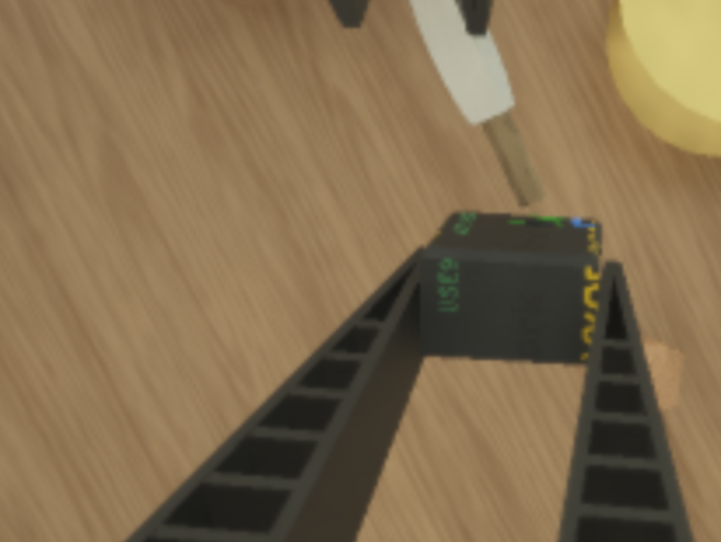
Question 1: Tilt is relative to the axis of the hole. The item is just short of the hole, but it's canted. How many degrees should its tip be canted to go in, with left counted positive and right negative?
+26°
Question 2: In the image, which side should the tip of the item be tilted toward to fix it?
Left
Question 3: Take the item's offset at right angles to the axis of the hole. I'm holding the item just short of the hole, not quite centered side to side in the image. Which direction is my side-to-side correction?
Rightward.
